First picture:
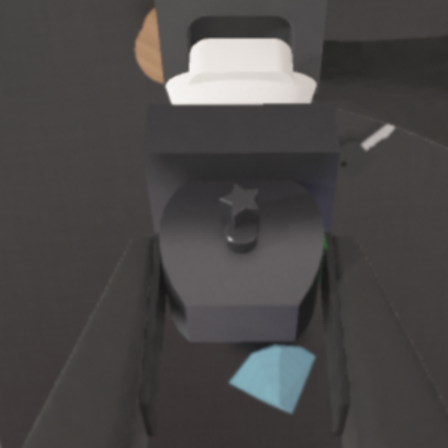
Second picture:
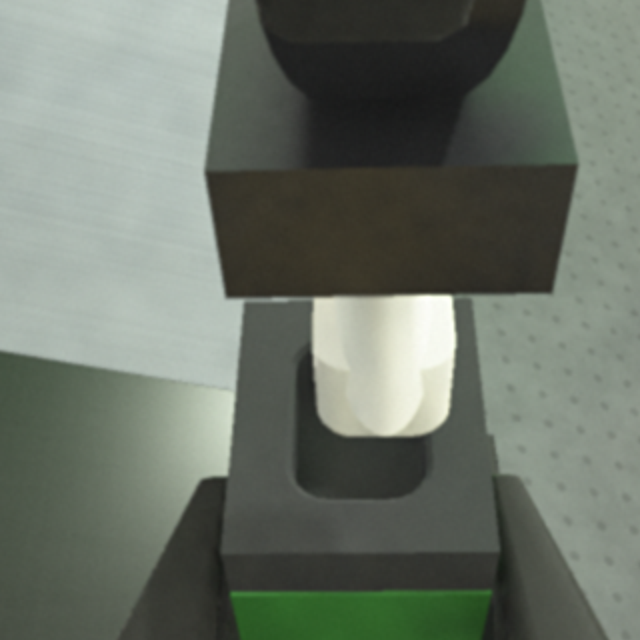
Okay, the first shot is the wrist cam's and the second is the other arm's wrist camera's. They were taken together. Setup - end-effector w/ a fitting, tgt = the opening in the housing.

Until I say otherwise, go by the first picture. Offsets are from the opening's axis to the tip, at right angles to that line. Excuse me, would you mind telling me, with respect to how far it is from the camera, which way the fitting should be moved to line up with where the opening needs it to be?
Farther from the camera
